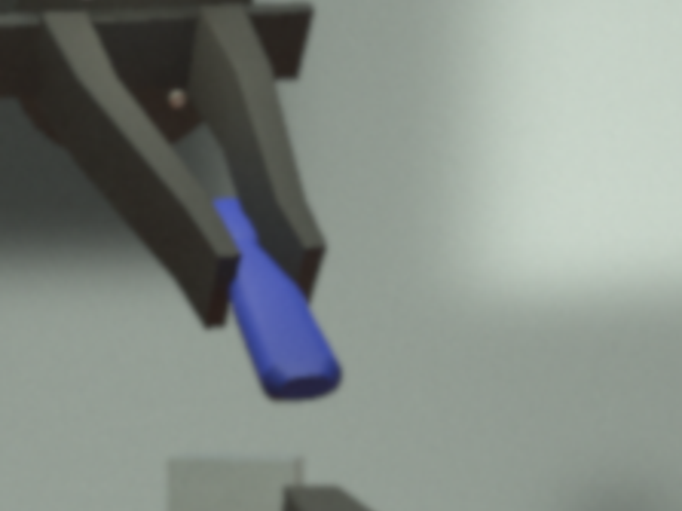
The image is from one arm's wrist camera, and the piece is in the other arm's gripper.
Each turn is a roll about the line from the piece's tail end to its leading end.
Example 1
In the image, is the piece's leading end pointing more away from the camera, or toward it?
Toward
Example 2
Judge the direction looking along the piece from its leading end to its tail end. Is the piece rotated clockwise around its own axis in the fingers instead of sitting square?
No
